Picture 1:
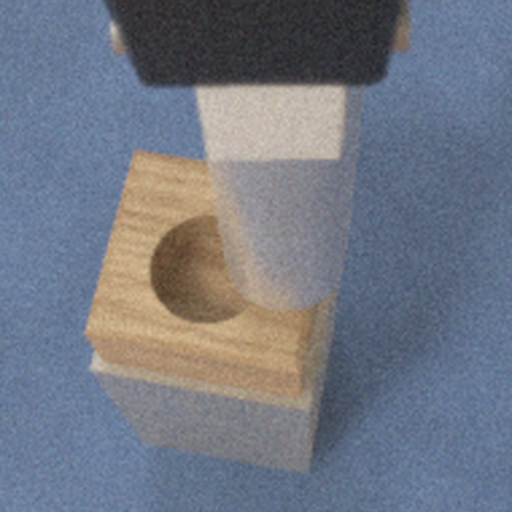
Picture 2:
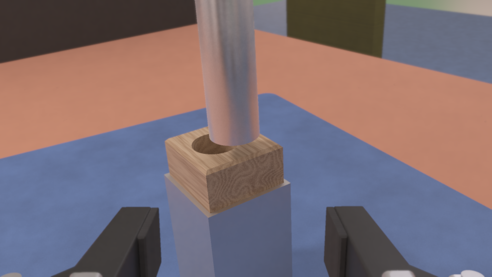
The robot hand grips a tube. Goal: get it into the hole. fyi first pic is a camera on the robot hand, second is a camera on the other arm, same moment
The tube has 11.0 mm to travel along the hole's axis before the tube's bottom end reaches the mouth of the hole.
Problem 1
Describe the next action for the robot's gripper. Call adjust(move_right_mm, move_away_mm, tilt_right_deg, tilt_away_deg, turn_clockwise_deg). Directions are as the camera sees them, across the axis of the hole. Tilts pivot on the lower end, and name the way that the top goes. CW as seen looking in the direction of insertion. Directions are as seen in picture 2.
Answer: adjust(-10.4, 14.2, 0, 0, 0)
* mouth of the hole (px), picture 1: [207, 268]
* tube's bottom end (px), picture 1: [285, 253]
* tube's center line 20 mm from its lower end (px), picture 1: [284, 214]
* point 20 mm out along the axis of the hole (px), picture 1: [199, 233]
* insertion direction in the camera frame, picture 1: [-0.02, 0.41, 0.91]
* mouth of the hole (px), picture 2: [215, 143]
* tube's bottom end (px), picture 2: [234, 134]
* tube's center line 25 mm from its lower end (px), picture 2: [230, 87]
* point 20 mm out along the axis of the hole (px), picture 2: [211, 109]
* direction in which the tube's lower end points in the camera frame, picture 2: [0.06, 0.90, 0.43]
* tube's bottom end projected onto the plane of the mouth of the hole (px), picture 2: [235, 153]
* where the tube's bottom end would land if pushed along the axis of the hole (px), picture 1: [286, 272]

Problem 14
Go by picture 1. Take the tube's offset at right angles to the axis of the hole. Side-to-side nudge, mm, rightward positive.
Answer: -17.3 mm

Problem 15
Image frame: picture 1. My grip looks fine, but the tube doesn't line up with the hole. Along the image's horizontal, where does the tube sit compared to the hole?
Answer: To the right of it.

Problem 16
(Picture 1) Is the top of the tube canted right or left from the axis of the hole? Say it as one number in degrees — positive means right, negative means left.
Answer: 0

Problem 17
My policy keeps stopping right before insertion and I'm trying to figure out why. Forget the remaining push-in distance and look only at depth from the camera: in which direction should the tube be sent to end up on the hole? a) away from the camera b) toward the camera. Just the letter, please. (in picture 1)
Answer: a
